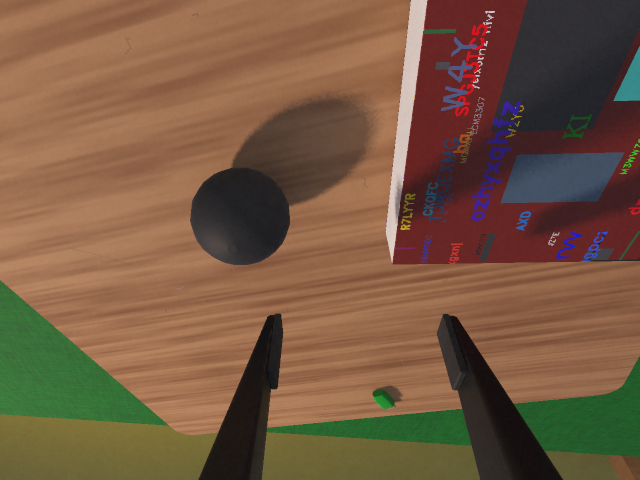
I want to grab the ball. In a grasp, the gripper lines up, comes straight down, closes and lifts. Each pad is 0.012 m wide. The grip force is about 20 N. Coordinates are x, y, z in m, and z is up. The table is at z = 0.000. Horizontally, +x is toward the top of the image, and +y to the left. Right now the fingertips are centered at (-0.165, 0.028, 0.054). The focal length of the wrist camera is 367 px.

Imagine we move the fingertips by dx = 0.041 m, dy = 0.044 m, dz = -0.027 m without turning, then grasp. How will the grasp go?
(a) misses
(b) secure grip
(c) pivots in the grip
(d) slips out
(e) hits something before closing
d

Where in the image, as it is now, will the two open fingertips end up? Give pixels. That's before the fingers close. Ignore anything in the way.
(160, 192) and (323, 192)

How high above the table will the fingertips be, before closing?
0.028 m

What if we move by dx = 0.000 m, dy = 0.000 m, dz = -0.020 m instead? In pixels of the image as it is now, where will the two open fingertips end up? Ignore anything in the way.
(286, 282) and (427, 283)

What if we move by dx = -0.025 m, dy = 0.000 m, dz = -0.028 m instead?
(290, 307) and (414, 307)

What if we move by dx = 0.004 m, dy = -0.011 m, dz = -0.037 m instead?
(313, 251) and (447, 251)

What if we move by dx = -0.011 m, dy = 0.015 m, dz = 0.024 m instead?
(236, 396) and (406, 397)

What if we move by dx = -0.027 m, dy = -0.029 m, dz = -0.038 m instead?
(348, 295) and (466, 295)

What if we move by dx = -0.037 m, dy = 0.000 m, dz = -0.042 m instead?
(293, 301) and (405, 301)

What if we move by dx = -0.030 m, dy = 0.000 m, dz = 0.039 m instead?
(278, 464) and (447, 466)
